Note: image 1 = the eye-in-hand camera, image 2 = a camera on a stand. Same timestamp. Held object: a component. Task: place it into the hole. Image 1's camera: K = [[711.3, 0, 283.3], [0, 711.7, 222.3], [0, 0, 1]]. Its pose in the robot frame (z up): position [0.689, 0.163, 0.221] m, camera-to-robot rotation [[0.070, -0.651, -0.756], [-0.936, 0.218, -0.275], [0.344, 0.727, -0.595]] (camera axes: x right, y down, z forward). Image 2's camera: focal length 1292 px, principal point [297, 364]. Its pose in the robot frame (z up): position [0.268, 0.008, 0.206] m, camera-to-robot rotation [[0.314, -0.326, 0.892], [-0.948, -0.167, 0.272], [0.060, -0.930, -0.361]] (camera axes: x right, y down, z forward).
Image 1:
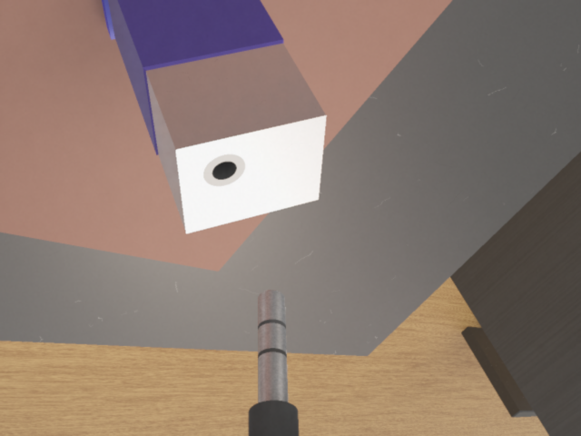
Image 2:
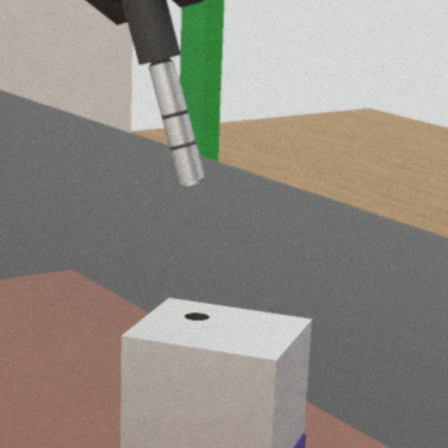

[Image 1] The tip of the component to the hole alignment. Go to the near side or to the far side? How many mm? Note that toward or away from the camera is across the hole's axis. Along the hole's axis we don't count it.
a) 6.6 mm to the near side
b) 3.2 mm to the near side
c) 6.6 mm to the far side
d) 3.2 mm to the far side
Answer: a
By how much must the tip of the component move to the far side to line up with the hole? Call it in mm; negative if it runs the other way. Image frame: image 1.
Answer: -6.6
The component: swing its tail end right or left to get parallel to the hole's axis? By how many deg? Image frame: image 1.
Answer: 17.6° right
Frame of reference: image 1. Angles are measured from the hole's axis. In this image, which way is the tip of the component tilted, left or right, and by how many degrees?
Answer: Right, 17.6 degrees
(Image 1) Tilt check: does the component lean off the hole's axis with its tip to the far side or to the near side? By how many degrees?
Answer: 7.2° to the far side
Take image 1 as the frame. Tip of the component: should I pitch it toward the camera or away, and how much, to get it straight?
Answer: Toward, 7.2°
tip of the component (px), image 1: [271, 295]
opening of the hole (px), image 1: [224, 170]
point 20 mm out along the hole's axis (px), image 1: [248, 227]
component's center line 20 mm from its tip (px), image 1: [272, 369]
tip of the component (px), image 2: [192, 184]
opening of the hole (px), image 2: [196, 316]
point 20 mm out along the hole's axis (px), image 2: [199, 241]
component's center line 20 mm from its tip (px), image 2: [171, 102]
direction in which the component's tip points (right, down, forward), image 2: [0.24, 0.94, 0.23]
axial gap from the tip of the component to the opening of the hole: 36.1 mm
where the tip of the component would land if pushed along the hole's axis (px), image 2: [188, 325]
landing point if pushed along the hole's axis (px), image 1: [226, 188]
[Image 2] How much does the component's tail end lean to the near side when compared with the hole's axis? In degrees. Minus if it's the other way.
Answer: -9.0
